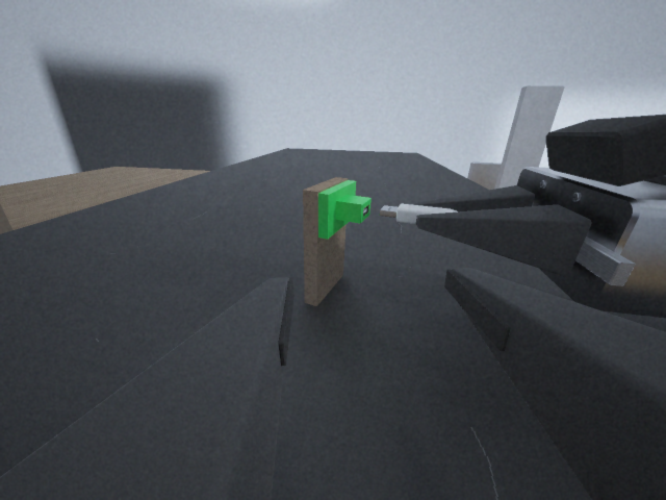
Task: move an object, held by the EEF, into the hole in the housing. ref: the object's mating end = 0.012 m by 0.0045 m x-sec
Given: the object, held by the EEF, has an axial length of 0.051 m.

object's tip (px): (381, 210)
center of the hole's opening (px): (366, 210)
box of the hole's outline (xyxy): [363, 204, 369, 216]
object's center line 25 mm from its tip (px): (417, 214)
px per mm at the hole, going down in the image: 1.4

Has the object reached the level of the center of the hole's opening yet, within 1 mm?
no
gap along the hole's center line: 10.9 mm
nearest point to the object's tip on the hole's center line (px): (380, 212)
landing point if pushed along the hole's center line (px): (367, 208)

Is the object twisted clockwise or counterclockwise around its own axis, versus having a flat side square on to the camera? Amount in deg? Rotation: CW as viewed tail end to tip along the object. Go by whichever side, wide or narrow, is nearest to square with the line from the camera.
Can't tell exactly from this view: somewhere between 6° clockwise and 24° counterclockwise. I'd look again from closer, or from another side.

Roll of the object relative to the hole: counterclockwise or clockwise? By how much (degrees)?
Hard to tell from this view: probably between 24° clockwise and 5° counterclockwise. I'd look again from closer, or from another side.

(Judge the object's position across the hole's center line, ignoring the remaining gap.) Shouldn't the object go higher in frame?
No

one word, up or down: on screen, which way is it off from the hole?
up

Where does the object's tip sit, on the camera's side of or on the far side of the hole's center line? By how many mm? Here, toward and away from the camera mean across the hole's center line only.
Hard to tell from this view: probably between 0.0 mm and 12.0 mm to the far side. A closer look or another angle would help.
